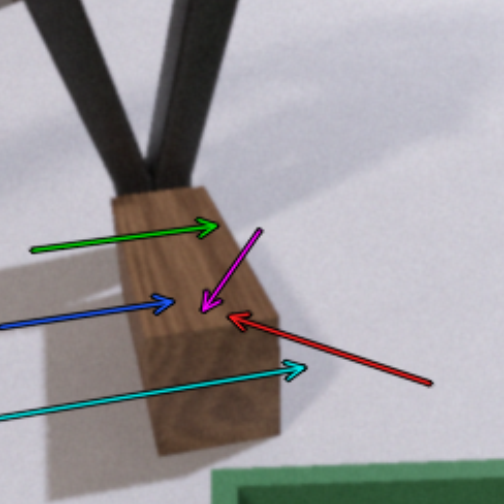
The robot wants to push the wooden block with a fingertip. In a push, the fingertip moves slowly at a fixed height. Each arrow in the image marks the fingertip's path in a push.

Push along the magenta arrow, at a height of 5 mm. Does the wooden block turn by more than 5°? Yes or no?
Yes
